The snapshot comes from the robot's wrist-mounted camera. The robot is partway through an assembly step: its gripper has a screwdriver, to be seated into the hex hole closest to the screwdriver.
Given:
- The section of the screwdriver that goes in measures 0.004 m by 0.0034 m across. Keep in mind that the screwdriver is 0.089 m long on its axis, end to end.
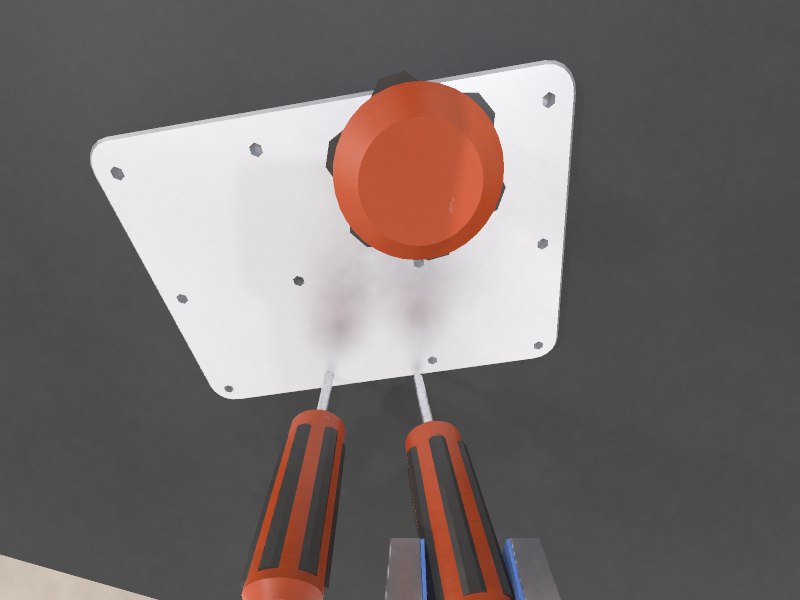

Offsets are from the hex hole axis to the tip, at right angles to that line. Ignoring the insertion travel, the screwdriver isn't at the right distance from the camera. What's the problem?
It's too far from the camera.
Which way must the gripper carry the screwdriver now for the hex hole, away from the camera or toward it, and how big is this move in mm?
Toward the camera, 5.5 mm.
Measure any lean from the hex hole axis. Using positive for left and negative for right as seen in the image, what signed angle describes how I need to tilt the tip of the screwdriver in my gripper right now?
-5°
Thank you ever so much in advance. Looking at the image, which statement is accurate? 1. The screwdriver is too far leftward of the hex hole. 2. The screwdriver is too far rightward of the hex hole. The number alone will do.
1
